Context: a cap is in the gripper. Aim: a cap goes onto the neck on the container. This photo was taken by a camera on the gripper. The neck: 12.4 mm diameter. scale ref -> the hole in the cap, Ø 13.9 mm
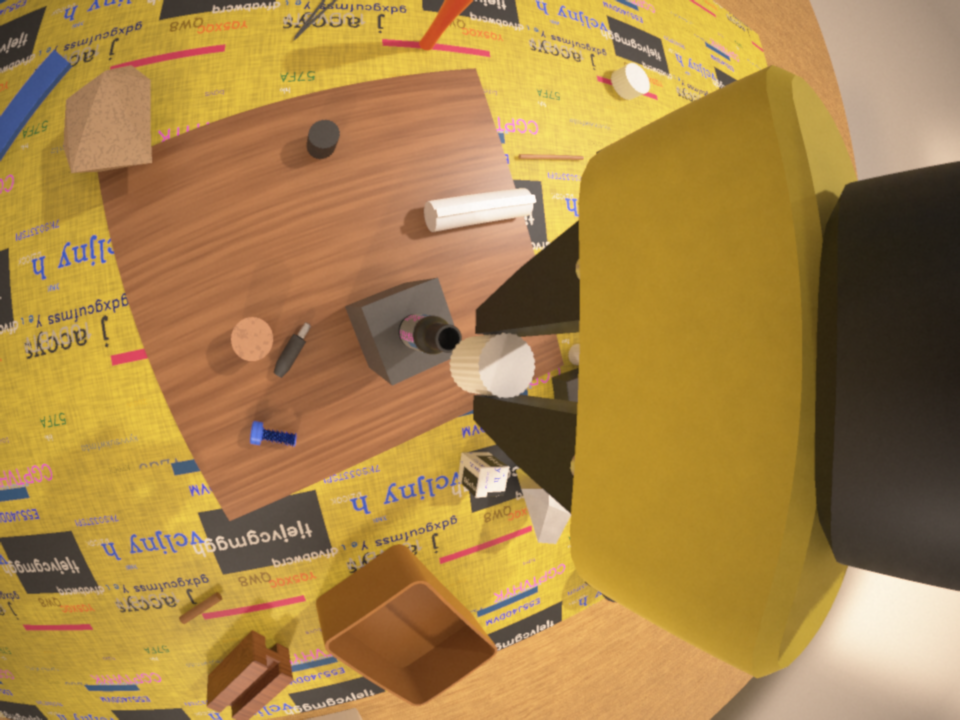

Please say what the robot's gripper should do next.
Tilt the cap's rear end 7 deg toward the bottom of the picture, pivoting on its leading end. Shift the cap 7 mm toward the top of the picture and 7 mm further from the camera. Then push it straight on.
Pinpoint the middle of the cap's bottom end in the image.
(475, 364)
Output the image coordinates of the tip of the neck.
(449, 338)
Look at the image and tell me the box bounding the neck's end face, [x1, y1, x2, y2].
[435, 324, 462, 353]
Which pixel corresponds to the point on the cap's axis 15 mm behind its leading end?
(497, 365)
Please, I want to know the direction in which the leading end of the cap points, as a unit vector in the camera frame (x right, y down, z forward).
[-0.44, 0.00, 0.90]
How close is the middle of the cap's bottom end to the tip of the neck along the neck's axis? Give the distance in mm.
46 mm
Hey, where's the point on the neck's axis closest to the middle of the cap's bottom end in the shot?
(500, 350)
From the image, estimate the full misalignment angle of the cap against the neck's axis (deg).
7
